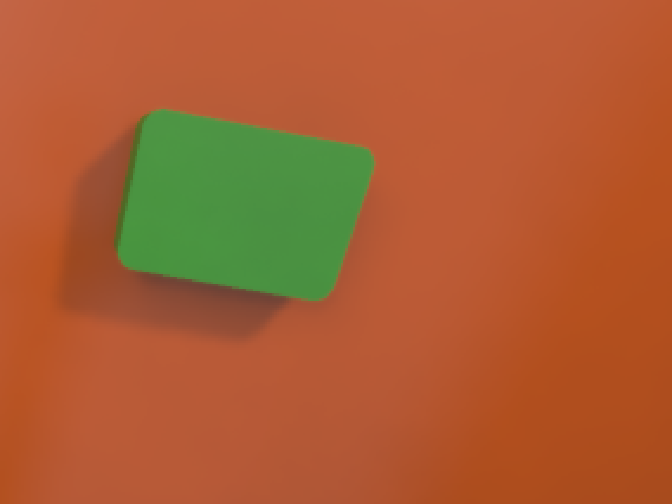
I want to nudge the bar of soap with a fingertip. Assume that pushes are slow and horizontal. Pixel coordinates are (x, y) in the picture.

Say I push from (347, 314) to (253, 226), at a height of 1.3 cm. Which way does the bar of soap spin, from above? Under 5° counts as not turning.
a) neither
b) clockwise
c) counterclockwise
a
